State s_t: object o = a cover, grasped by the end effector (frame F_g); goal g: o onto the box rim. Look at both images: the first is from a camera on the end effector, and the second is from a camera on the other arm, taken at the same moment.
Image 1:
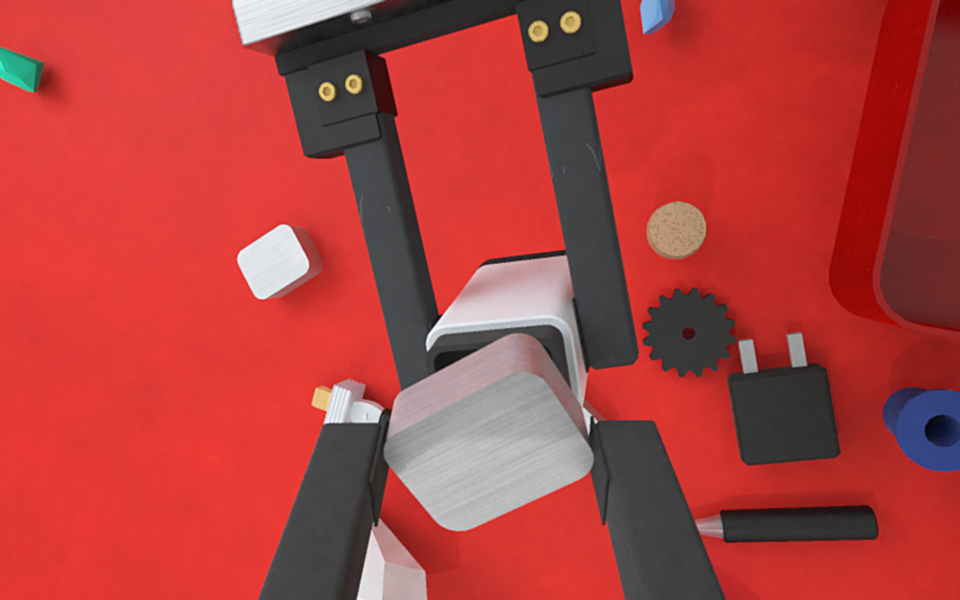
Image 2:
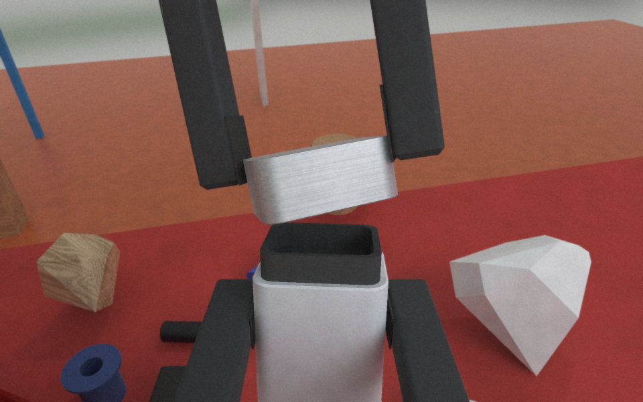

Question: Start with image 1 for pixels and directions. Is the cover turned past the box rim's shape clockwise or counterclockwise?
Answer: counterclockwise
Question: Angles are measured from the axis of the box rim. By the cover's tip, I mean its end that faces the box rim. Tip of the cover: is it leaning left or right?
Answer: Left.
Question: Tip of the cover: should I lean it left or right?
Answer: Right.
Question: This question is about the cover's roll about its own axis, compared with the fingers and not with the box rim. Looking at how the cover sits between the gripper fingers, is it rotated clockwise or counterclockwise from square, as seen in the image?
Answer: Counterclockwise
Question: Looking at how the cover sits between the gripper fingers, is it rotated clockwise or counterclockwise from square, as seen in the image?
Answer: Counterclockwise
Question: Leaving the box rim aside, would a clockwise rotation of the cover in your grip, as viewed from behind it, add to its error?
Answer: No
